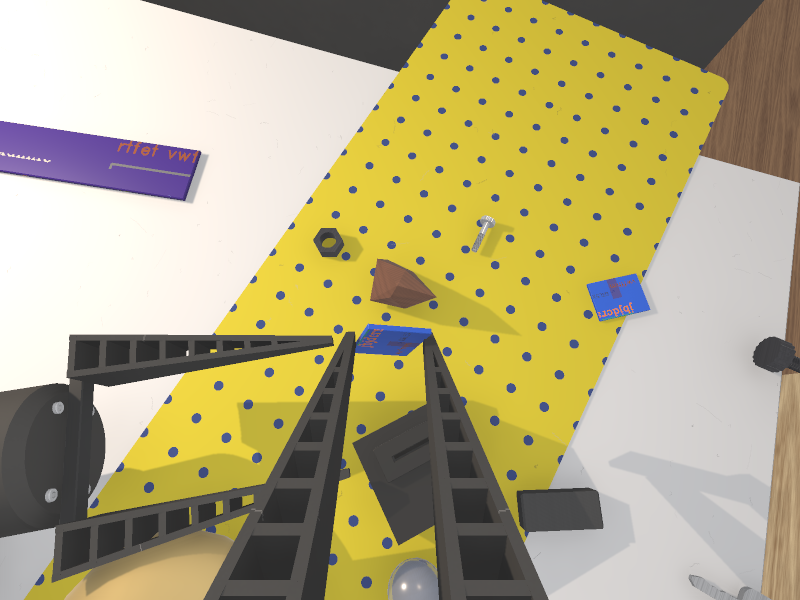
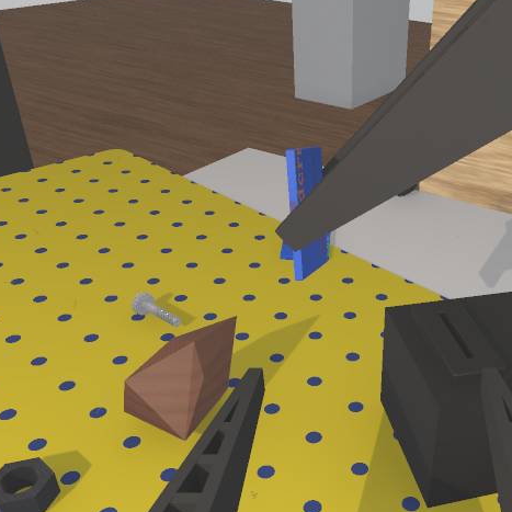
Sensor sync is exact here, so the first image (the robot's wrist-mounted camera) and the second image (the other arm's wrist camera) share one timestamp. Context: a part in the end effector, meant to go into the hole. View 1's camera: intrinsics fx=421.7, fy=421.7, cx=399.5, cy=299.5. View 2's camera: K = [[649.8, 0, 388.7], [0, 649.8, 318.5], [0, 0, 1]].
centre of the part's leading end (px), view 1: x=379, y=352
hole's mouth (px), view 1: x=417, y=446
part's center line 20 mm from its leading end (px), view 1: x=391, y=338
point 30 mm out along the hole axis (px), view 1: x=420, y=451
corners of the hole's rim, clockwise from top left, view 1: x=392, y=456, x=438, y=431, x=441, y=436, x=394, y=461
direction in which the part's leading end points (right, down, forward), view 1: [-0.28, 0.37, 0.88]
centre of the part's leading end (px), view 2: x=312, y=270
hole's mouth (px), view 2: x=455, y=333
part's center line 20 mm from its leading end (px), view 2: x=307, y=195
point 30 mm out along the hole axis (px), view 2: x=467, y=245
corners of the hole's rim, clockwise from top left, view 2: x=438, y=312, x=445, y=311, x=475, y=356, x=467, y=357
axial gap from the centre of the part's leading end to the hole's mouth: 25.4 mm
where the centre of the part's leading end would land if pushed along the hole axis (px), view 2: x=314, y=346
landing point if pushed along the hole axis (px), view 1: x=381, y=360
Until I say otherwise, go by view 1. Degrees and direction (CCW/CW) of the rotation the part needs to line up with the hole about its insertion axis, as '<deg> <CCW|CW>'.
27 CCW
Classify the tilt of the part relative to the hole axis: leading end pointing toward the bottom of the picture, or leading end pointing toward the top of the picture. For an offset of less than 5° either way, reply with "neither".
down
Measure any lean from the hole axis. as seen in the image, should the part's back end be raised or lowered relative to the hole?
it should be lowered.
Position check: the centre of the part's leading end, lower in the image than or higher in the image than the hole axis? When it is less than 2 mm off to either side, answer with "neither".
higher
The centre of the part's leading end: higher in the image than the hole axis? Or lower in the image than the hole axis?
higher
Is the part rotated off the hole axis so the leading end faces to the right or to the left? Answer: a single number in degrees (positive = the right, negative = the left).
-16
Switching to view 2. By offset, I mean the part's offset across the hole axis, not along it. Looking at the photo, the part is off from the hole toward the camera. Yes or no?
Yes
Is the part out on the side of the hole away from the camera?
No
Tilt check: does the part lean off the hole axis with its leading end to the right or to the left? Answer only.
right
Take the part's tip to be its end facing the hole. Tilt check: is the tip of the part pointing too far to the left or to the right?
right
